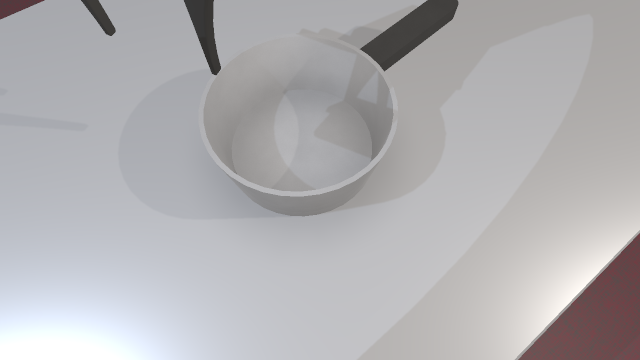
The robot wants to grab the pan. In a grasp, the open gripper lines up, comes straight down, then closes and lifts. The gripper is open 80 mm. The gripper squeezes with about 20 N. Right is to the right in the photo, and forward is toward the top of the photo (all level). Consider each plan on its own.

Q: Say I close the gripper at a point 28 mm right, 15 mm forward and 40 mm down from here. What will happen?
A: It swings in the fingers, since they grip too far from its center of mass.

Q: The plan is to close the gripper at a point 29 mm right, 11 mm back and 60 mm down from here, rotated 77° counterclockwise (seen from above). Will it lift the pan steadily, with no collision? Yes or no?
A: No

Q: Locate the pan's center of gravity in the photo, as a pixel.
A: [306, 128]

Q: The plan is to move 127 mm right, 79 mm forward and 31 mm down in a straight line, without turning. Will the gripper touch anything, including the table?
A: No
